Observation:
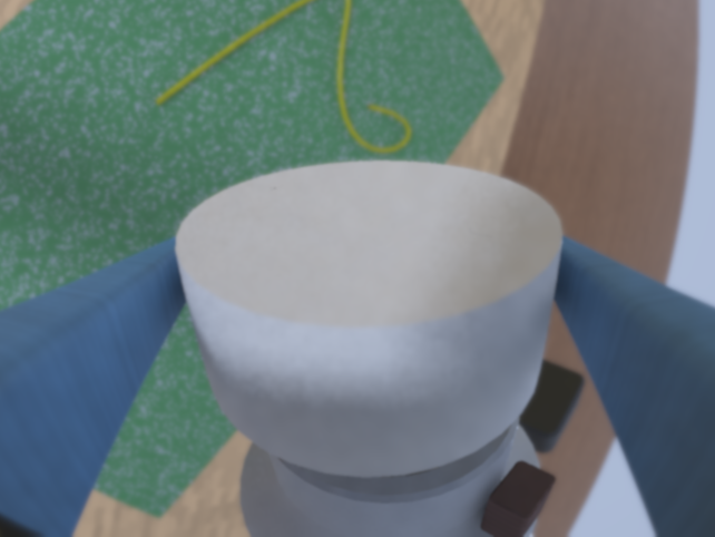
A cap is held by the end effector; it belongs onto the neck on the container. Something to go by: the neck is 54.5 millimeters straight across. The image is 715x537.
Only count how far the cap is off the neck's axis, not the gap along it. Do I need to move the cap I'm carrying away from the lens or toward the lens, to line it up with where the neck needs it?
I need to move it away from the lens.

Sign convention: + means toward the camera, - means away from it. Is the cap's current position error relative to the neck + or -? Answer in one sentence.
The error is +.

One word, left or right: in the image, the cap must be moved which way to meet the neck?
right

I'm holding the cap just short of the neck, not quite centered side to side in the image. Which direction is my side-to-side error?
Leftward.

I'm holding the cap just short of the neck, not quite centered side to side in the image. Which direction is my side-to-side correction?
Rightward.

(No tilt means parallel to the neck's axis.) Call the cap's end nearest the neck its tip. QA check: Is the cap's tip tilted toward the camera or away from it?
The tip is tilted 2.8° toward the camera.
